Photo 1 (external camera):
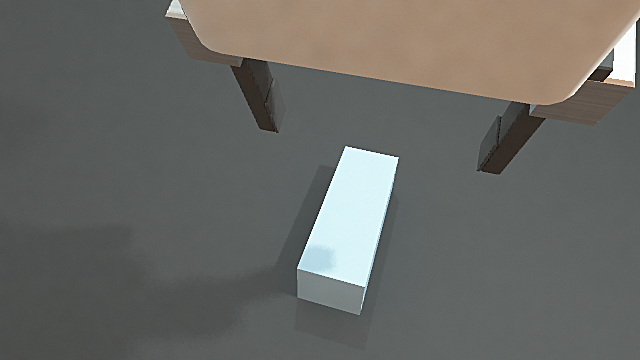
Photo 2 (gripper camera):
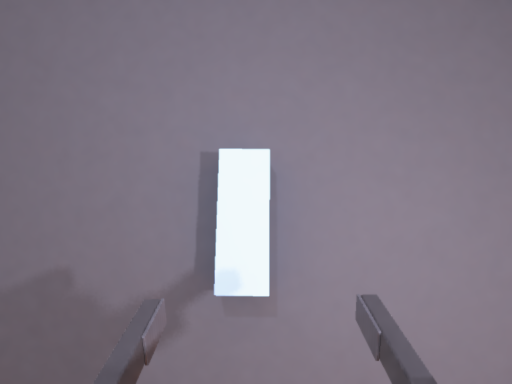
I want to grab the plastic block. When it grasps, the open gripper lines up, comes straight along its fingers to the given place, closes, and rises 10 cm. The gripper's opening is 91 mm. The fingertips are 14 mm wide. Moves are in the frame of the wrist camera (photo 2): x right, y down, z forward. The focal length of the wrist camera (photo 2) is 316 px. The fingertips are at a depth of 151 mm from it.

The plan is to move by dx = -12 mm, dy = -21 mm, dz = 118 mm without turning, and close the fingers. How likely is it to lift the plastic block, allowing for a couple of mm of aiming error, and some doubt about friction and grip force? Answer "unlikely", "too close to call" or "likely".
too close to call
